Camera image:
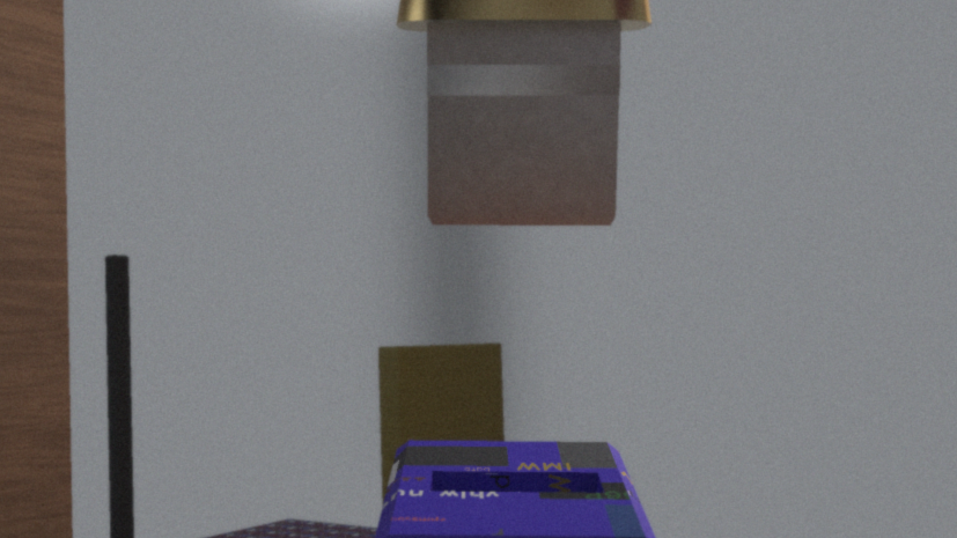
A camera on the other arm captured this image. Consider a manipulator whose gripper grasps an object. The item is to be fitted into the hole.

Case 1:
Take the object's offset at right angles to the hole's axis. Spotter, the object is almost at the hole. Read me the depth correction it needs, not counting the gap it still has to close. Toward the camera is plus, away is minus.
-6 mm
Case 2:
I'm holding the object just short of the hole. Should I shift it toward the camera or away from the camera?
I should shift it away from the camera.
